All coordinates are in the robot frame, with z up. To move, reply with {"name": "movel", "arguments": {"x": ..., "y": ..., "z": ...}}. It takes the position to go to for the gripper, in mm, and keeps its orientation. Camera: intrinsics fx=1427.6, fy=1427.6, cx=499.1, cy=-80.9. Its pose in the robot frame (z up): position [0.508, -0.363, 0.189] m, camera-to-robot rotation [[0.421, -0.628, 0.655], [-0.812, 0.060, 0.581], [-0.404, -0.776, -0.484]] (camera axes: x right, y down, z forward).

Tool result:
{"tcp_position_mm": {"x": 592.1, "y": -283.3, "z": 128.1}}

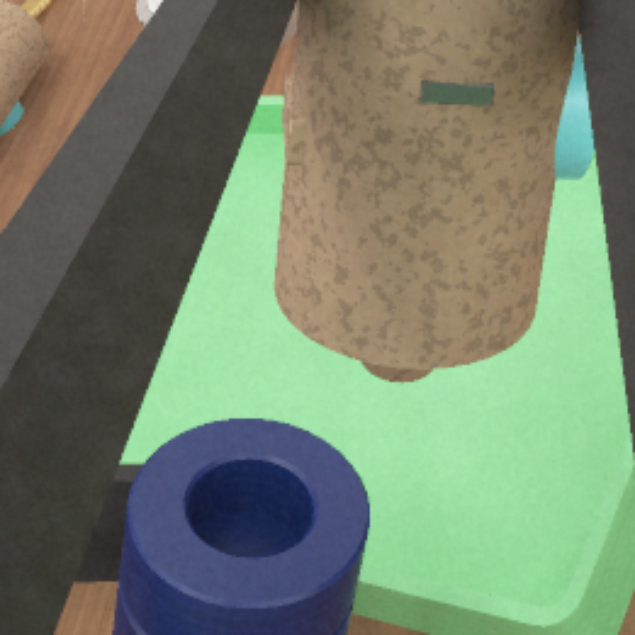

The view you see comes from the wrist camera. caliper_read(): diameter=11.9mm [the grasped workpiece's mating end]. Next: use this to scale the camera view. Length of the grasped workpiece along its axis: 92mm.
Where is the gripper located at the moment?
{"x": 592.1, "y": -283.3, "z": 128.1}

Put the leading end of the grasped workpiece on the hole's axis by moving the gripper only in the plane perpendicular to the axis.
{"name": "movel", "arguments": {"x": 588.3, "y": -274.3, "z": 134.7}}

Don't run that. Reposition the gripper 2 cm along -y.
{"name": "movel", "arguments": {"x": 592.1, "y": -303.3, "z": 128.1}}
